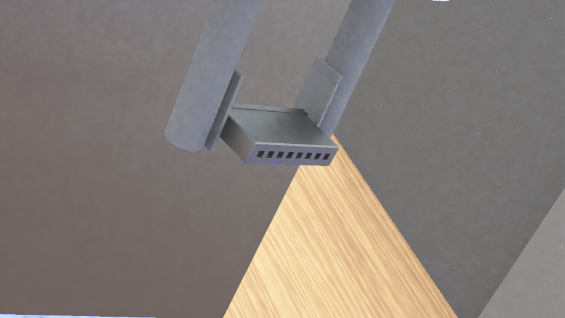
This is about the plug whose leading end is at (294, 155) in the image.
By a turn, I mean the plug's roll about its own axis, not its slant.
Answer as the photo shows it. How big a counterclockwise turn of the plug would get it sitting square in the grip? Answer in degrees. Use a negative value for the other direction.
+6

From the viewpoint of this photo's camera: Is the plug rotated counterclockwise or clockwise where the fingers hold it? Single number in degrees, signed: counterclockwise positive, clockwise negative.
-6

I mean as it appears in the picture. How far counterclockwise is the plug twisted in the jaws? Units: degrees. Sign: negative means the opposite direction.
-6
